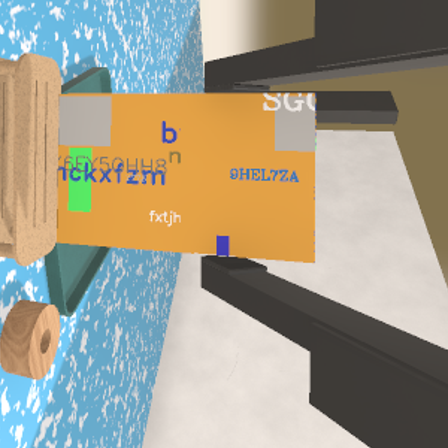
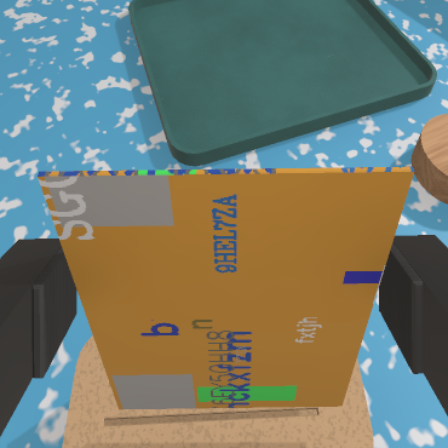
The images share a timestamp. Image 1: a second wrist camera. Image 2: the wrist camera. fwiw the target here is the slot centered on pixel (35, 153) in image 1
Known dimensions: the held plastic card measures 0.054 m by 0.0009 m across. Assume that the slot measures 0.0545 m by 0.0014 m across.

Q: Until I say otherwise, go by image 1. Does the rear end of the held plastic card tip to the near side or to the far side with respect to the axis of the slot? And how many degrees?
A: far side, 7°

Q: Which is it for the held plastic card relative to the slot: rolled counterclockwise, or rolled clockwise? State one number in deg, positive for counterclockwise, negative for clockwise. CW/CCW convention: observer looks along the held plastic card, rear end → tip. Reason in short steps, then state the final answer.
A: Across its tip, its midline runs from (56, 238) to (59, 97)
Matched to the slot, that would run from (57, 238) to (58, 97)
So it's rolled about 2° clockwise
Final answer: -2

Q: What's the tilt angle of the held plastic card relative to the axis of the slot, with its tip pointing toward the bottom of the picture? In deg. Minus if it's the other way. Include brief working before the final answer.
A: Tip at (58, 167)
50 mm back along its center line: (199, 173)
If it were straight, that would be at (197, 176)
The difference has a component of 2.8 px toward the top of the picture
At about 3.03 px/mm, that's 2.8 / 3.03 = 0.9 mm
Its rear end leans asin(0.9 / 50) = 1° that way, so its tip points toward the bottom of the picture
Final answer: 1

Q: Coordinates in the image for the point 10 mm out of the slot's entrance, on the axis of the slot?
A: (60, 154)

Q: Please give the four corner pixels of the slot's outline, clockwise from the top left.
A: (35, 82), (37, 82), (35, 224), (34, 224)

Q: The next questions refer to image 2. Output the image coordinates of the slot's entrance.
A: (211, 416)

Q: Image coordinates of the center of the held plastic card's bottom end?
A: (230, 406)

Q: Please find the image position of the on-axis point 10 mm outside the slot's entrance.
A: (210, 406)

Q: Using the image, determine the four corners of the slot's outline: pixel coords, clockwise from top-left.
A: (107, 418), (313, 407), (314, 414), (106, 425)

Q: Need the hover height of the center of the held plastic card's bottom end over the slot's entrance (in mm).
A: 9.1 mm

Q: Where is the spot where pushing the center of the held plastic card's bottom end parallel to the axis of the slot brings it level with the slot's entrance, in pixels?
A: (230, 414)

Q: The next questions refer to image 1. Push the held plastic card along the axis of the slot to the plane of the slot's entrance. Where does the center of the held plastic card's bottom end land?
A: (35, 166)

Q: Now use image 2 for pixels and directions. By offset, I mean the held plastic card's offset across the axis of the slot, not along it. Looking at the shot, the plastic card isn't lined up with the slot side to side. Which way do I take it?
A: Left

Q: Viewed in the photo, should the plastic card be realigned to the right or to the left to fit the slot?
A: Left
